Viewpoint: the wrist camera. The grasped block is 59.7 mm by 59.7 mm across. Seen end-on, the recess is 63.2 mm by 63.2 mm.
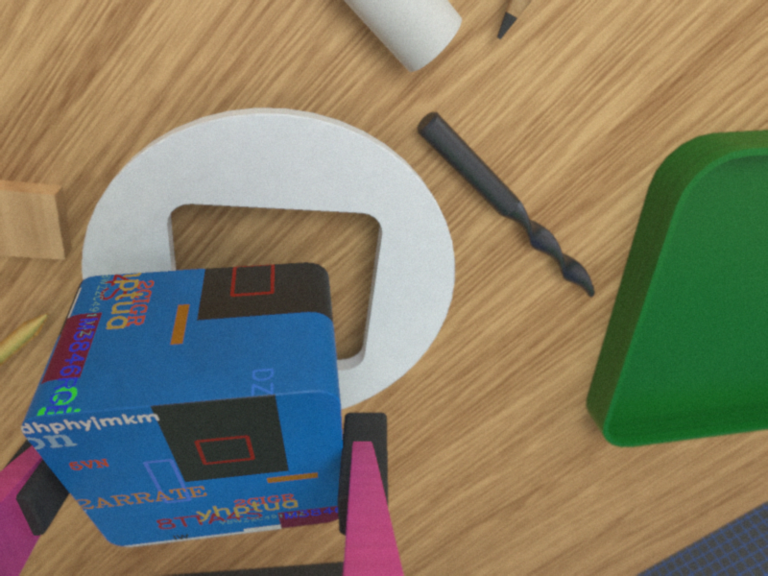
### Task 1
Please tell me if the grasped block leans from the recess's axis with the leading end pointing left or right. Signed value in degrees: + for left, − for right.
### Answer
1

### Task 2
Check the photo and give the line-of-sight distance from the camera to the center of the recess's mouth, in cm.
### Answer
17.5 cm

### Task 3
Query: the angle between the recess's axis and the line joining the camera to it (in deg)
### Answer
35

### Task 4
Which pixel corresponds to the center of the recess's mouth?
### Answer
(277, 297)

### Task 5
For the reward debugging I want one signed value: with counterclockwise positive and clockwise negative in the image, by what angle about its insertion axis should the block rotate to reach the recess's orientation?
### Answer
-7°

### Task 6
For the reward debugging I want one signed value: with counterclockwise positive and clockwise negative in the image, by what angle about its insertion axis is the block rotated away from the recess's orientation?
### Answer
7°

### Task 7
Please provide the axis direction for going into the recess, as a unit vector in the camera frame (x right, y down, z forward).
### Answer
[-0.15, -0.55, 0.82]

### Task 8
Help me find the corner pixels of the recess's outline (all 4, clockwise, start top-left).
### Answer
(164, 202), (385, 213), (362, 370), (181, 371)

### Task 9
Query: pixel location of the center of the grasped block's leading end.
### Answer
(224, 349)

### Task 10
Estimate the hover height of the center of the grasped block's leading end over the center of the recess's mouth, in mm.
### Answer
26

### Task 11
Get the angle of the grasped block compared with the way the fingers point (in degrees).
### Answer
16

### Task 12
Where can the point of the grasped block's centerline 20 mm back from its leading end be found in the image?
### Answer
(218, 410)

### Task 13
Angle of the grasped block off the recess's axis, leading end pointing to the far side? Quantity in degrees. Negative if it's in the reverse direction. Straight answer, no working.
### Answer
-9

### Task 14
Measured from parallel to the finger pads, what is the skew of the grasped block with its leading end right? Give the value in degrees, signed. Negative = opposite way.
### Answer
-8

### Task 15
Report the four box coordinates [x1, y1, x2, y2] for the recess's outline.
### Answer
[164, 202, 385, 371]

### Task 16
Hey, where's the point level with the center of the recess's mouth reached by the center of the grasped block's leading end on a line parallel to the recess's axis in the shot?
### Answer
(232, 295)
